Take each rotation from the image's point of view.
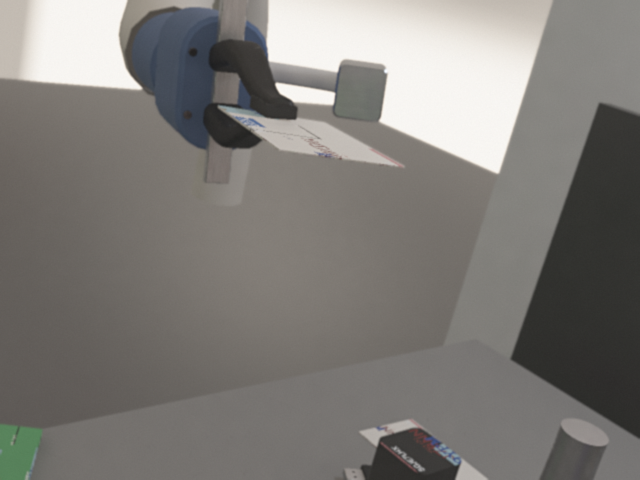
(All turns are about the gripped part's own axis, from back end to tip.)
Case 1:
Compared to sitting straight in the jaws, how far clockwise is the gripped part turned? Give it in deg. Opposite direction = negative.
5
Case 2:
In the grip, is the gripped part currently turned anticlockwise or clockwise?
clockwise
